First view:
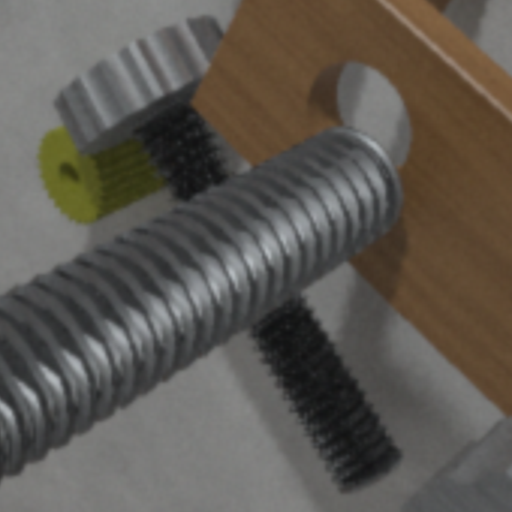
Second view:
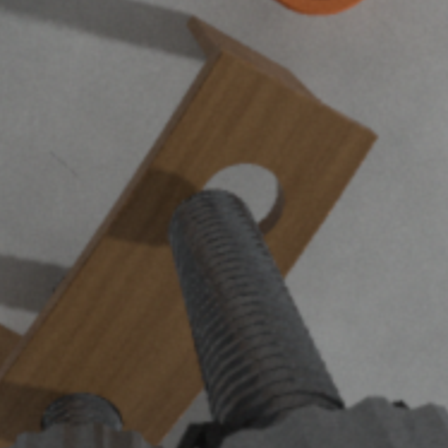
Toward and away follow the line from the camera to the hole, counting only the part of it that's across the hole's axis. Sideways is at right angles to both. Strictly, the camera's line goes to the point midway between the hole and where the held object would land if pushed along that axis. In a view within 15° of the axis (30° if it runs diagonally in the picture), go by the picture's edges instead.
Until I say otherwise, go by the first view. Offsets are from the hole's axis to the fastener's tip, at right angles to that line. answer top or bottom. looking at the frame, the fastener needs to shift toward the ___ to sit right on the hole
top
